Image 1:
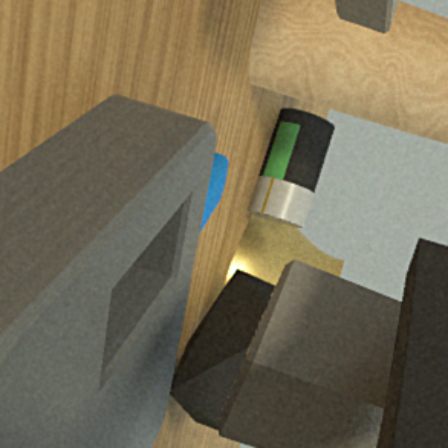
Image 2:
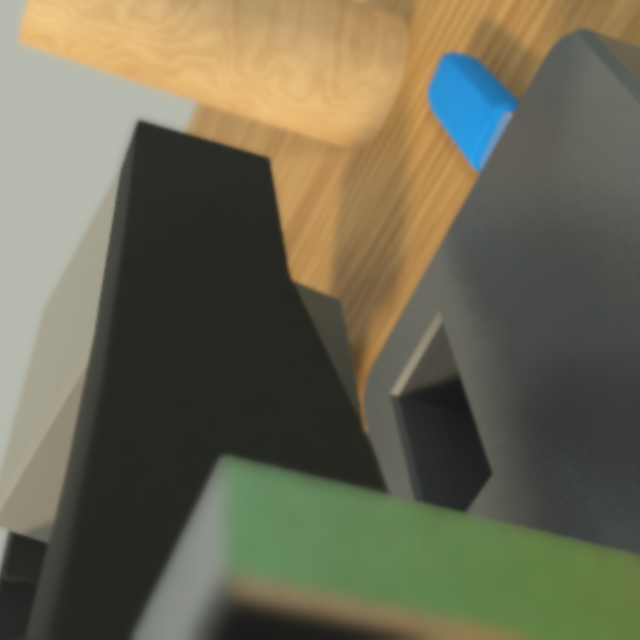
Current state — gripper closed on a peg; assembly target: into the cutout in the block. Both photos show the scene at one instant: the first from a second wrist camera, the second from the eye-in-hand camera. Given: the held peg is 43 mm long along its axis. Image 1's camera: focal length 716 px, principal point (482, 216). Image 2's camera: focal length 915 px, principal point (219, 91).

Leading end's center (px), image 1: (253, 338)
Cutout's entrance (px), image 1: (149, 283)
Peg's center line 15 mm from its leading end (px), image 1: (333, 367)
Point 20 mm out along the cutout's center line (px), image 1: (263, 313)
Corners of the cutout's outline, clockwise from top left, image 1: (190, 197), (176, 277), (101, 384), (113, 291)
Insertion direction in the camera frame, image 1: [-0.95, -0.29, -0.16]
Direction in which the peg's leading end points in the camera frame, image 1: [-0.89, -0.39, -0.23]
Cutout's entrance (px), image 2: (434, 428)
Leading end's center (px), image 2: (330, 406)
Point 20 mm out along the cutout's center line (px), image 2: (320, 400)
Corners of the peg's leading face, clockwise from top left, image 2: (344, 312), (367, 449), (315, 513), (300, 372)
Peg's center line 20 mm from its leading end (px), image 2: (215, 361)
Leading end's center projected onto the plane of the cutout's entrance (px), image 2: (447, 435)
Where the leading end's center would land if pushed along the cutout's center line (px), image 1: (138, 308)
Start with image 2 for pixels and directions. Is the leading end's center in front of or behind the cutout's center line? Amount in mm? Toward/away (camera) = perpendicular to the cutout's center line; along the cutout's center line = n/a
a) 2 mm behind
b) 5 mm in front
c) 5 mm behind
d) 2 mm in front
b
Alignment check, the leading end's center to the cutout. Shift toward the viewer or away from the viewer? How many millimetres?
5 mm away
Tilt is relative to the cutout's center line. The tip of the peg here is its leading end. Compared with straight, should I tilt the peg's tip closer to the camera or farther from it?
Closer to the camera.
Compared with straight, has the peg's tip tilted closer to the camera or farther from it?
Farther from the camera.
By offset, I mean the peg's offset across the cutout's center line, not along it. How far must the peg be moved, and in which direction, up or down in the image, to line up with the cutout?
1 mm up
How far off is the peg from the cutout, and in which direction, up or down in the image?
1 mm down
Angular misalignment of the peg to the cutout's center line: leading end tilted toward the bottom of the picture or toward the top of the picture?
Down
